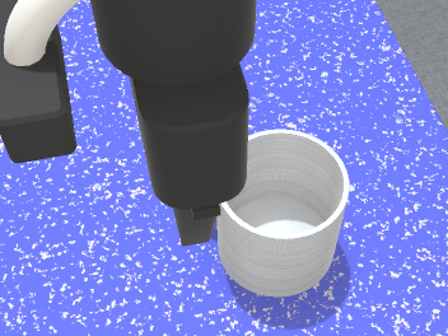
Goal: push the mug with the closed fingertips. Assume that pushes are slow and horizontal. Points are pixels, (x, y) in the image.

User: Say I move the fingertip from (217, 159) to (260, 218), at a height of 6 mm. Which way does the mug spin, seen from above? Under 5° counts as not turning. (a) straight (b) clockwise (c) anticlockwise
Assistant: a
